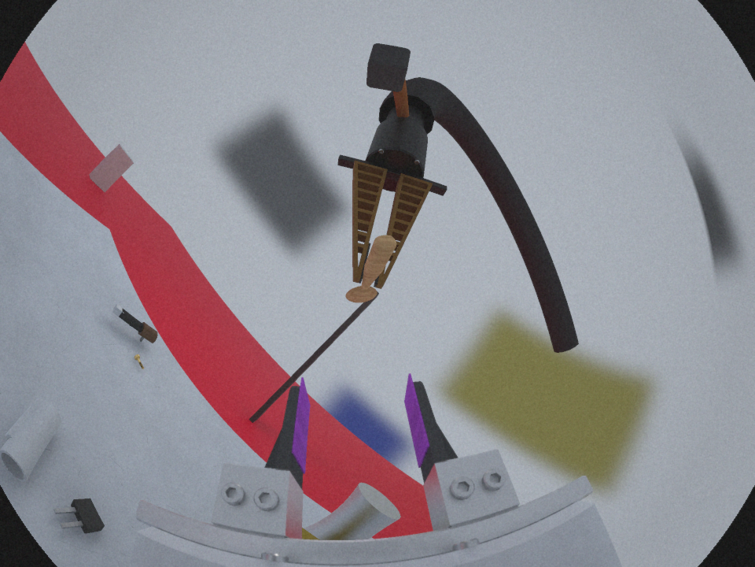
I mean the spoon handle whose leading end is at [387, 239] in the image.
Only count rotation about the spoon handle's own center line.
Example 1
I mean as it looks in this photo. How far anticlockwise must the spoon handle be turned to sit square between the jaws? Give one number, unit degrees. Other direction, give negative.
-15
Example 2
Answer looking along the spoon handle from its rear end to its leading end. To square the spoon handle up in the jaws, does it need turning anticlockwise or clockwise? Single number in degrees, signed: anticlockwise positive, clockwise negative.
+15
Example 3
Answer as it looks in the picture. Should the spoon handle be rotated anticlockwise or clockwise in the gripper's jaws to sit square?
Clockwise
